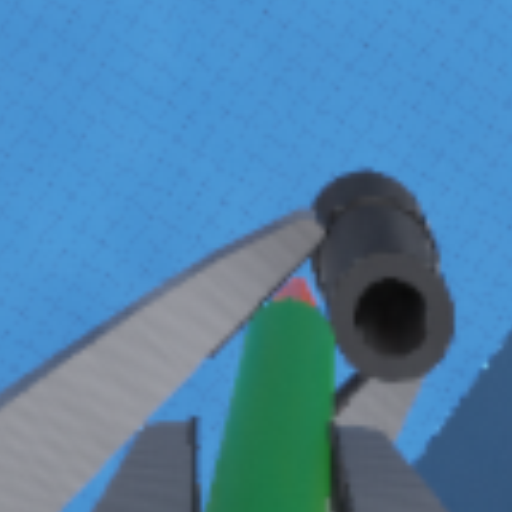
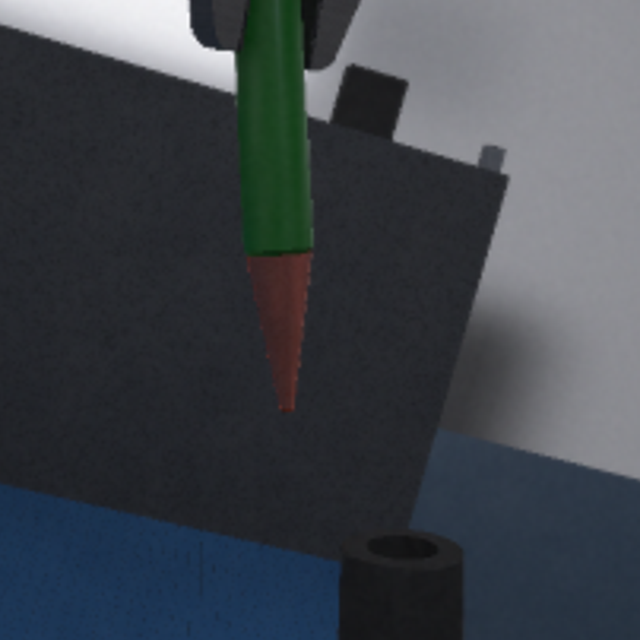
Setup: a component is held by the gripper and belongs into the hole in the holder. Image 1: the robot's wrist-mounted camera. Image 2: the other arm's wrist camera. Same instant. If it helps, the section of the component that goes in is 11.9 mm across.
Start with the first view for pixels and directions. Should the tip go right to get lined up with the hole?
yes

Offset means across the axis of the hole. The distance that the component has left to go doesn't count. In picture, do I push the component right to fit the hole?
Yes

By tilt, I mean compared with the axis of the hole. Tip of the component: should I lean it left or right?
Left.

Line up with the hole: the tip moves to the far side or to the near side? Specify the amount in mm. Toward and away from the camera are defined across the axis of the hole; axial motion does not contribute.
far side, 16.2 mm

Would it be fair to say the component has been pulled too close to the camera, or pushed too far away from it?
pulled

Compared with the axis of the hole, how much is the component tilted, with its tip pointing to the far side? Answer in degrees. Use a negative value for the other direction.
3

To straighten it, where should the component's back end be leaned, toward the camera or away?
It should be leaned away from the camera.
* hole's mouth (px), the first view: x=392, y=317
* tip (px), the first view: x=298, y=284
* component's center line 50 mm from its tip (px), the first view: x=281, y=405
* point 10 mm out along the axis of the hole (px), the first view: x=398, y=339
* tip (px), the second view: x=286, y=410
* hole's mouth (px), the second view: x=402, y=547
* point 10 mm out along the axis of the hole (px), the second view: x=403, y=488
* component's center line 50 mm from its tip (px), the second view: x=272, y=129
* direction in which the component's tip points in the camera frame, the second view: [0.06, 0.99, -0.09]
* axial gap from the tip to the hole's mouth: 23.3 mm
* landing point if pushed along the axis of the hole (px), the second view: x=281, y=547
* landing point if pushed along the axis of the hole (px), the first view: x=292, y=238
